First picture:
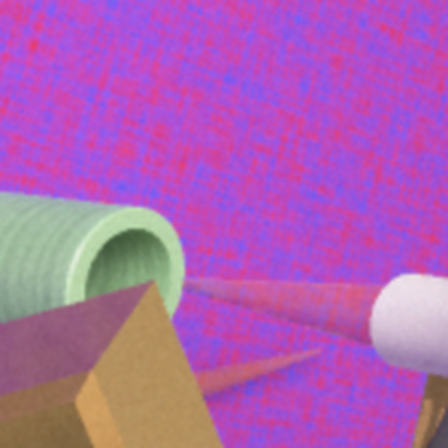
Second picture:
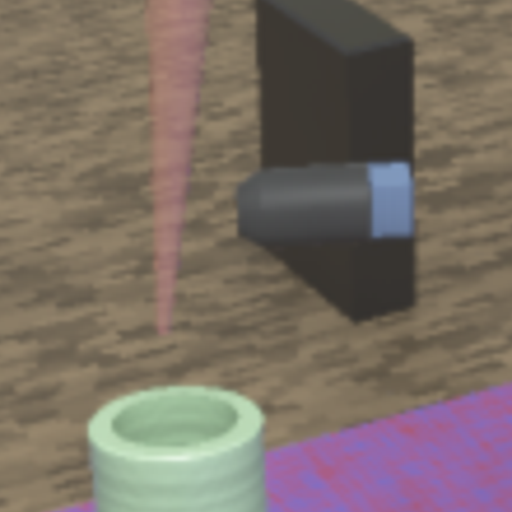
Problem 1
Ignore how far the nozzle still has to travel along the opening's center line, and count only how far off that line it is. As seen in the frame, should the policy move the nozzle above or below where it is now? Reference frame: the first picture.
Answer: Below
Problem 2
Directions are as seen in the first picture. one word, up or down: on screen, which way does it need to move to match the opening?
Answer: down
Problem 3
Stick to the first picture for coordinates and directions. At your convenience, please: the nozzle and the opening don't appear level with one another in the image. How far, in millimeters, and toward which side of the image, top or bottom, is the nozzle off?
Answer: Toward the top, 1 mm
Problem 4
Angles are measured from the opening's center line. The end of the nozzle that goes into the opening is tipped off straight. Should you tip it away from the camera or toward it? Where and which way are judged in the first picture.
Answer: toward
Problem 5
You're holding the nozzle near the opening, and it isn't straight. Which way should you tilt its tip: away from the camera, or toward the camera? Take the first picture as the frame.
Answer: toward
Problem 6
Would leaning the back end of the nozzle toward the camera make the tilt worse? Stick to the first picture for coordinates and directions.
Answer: Yes
